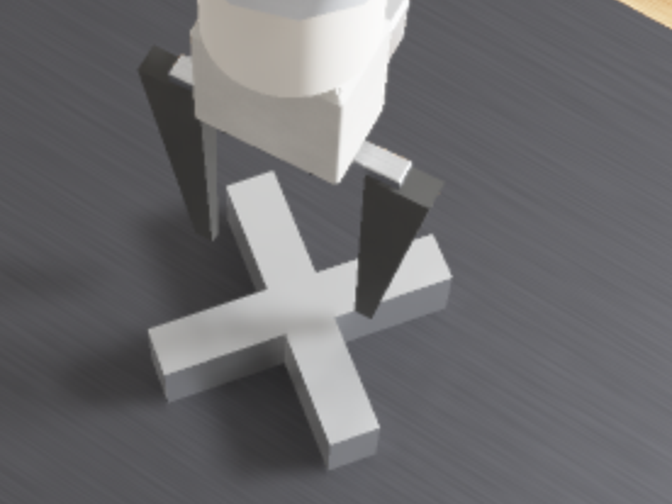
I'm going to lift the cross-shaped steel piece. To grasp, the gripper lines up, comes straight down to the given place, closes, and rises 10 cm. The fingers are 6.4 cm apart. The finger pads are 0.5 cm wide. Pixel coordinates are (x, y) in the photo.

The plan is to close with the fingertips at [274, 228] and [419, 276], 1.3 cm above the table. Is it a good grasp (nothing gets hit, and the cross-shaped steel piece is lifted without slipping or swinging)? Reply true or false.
false
